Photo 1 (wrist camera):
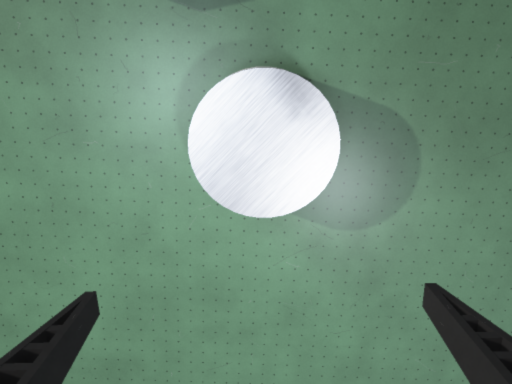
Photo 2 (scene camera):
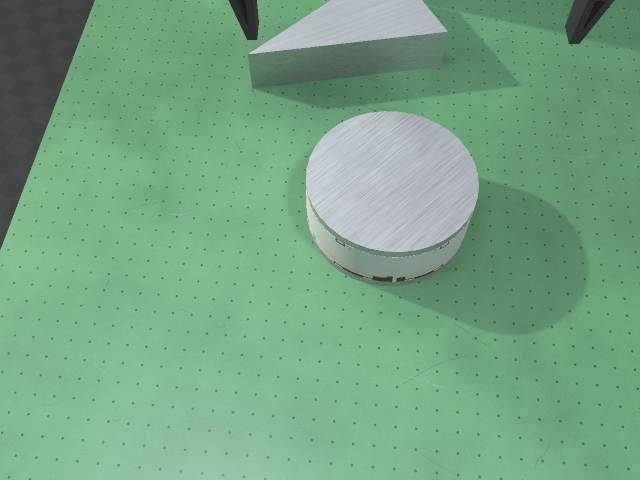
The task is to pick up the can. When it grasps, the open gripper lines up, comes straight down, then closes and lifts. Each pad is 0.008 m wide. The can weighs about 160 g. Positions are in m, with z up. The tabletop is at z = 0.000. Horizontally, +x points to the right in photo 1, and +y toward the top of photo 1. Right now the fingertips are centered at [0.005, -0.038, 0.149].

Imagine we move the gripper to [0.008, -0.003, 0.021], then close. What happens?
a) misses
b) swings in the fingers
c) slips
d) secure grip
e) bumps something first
d
